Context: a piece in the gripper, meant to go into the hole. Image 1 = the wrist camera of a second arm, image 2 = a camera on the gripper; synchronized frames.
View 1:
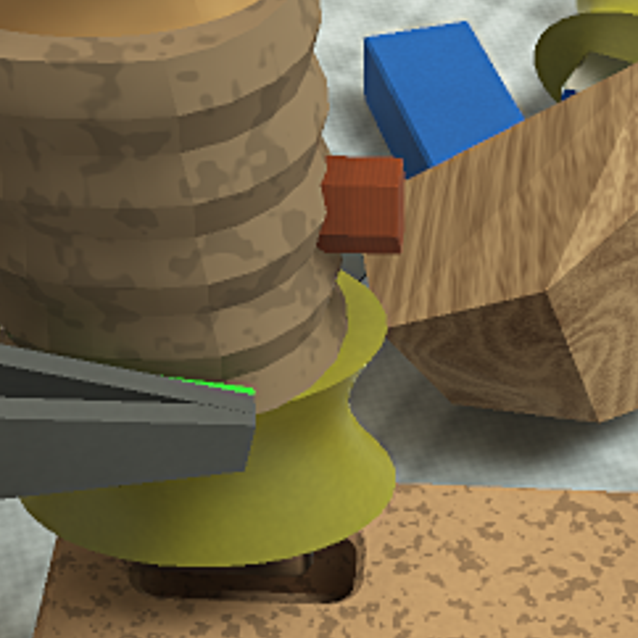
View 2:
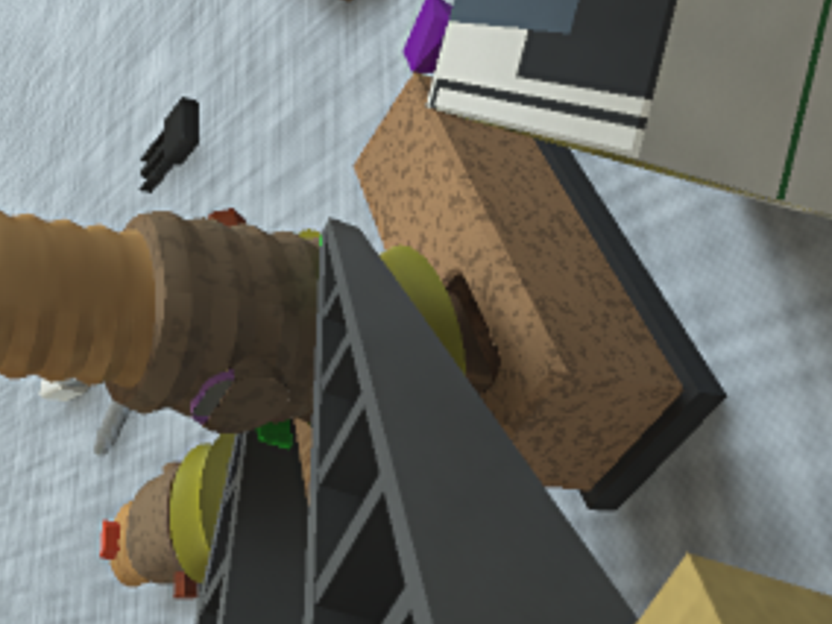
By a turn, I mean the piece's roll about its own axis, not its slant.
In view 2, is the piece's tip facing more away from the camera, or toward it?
Away
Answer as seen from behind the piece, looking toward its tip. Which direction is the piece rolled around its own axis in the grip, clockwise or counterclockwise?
Clockwise
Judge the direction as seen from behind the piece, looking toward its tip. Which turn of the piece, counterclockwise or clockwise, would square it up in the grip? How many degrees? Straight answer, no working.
Counterclockwise, 10°
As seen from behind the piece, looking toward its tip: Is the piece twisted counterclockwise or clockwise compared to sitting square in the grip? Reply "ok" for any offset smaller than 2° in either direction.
Clockwise
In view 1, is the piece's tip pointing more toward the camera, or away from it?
Away
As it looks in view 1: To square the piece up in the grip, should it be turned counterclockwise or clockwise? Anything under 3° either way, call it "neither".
Counterclockwise
